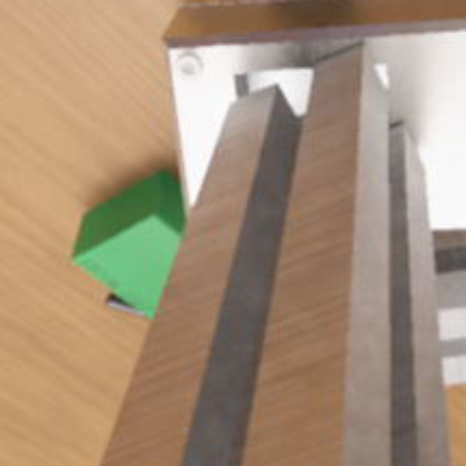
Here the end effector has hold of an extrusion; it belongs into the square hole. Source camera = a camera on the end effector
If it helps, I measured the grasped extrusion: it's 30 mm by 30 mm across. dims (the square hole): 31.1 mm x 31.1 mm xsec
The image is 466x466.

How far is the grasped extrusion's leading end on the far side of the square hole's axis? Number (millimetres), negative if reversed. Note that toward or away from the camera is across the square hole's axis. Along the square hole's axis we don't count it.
-3

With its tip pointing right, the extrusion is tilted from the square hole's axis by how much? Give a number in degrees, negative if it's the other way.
1

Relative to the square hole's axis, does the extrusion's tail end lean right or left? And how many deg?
left, 1°

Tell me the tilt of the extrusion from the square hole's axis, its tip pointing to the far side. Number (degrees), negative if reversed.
-1

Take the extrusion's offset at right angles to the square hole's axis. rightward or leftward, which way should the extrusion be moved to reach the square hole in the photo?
leftward

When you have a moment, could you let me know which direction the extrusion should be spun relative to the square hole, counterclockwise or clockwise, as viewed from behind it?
Clockwise

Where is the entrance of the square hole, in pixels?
(315, 139)

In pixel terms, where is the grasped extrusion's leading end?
(328, 135)

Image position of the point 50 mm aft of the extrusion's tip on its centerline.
(312, 275)

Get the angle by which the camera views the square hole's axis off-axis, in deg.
26°

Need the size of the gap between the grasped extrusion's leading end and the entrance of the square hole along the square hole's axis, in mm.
3 mm

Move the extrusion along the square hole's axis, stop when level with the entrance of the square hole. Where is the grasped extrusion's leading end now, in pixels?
(329, 128)

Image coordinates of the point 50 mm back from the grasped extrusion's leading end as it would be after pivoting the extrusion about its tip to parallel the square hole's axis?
(316, 271)
